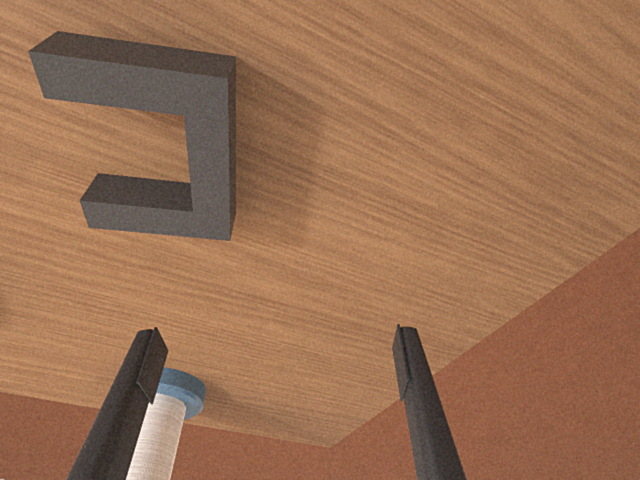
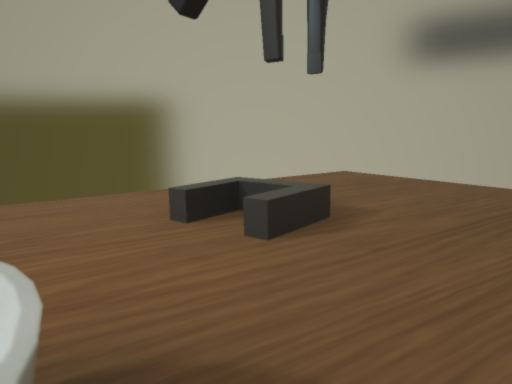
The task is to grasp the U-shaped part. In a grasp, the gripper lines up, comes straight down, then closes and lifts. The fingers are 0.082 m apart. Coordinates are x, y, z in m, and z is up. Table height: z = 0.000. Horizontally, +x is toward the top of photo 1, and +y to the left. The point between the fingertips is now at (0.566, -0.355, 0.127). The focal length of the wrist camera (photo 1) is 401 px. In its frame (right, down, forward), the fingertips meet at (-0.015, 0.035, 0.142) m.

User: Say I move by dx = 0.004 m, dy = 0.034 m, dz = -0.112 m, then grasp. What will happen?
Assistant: It's held firmly, and lifts cleanly.

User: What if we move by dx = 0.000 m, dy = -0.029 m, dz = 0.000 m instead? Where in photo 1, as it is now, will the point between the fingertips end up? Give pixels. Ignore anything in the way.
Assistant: (360, 336)

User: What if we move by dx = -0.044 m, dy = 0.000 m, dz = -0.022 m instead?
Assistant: (288, 348)

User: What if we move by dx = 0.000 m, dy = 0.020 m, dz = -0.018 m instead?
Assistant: (229, 297)

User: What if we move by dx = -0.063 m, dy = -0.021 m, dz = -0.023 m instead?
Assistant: (332, 366)
